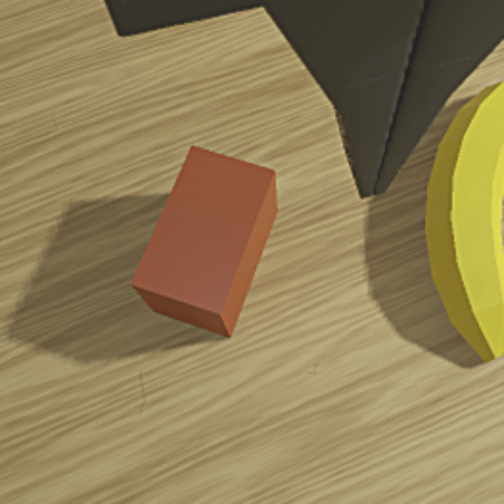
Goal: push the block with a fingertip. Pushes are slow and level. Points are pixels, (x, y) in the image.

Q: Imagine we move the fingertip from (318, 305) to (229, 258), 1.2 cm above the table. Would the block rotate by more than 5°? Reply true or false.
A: false

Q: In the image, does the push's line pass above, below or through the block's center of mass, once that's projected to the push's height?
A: Through it
